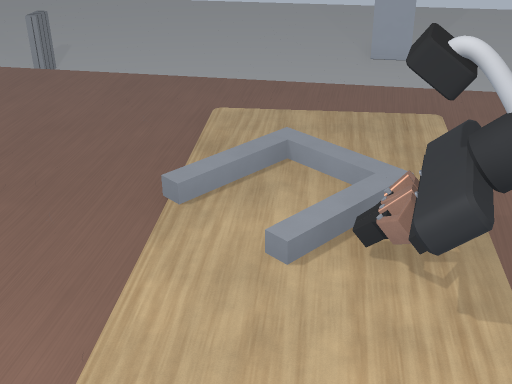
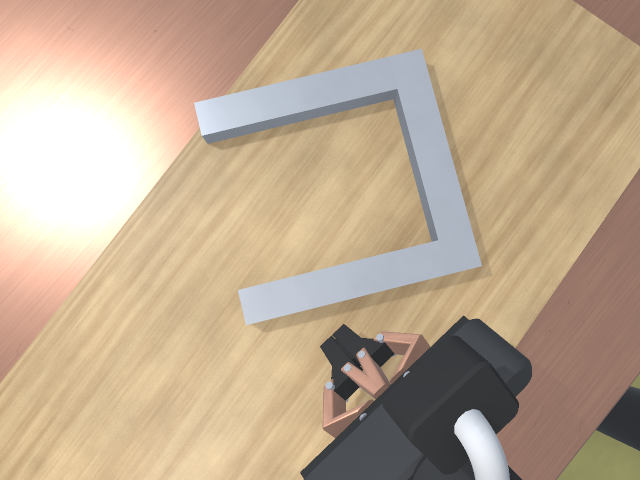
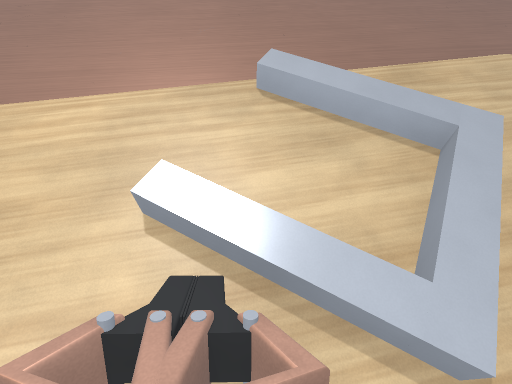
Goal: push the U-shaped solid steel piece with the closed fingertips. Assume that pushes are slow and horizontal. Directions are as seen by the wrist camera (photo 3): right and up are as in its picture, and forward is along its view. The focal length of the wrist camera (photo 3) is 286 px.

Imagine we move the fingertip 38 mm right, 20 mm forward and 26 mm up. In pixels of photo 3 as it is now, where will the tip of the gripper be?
[287, 222]

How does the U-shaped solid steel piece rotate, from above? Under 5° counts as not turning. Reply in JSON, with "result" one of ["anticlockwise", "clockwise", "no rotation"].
{"result": "no rotation"}
